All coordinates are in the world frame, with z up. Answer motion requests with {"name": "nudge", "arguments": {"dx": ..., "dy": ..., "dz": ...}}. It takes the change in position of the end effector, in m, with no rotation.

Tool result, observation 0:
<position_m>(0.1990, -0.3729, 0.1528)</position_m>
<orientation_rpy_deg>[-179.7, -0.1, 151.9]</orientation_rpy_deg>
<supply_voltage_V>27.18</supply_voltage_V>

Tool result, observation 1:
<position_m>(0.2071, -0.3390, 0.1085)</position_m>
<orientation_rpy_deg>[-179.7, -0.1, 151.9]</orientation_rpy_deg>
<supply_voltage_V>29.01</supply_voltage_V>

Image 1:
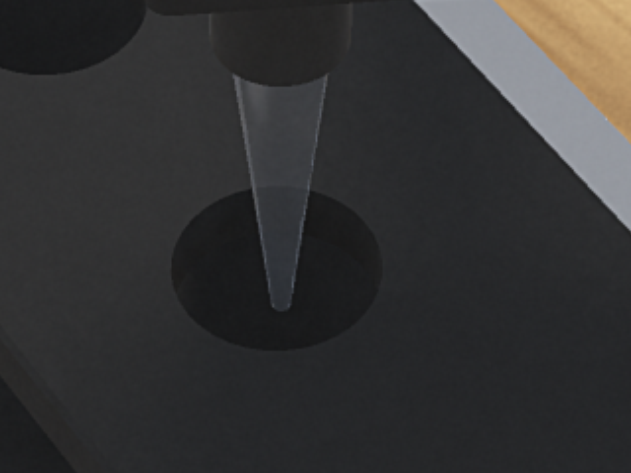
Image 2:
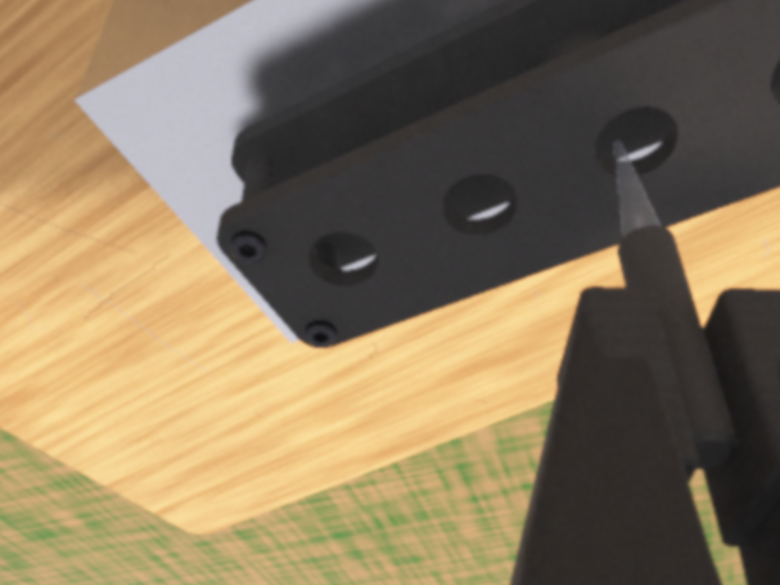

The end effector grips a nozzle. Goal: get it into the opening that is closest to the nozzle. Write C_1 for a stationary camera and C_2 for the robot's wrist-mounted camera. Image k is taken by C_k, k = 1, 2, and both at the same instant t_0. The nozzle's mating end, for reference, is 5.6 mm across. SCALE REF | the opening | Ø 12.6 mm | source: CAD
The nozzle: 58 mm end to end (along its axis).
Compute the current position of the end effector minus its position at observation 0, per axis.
(0.0081, 0.0339, -0.0443)
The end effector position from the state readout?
(0.2071, -0.3390, 0.1085)
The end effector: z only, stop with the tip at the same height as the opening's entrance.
{"name": "nudge", "arguments": {"dx": 0.0000, "dy": 0.0000, "dz": -0.0002}}
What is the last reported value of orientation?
[-179.7, -0.1, 151.9]
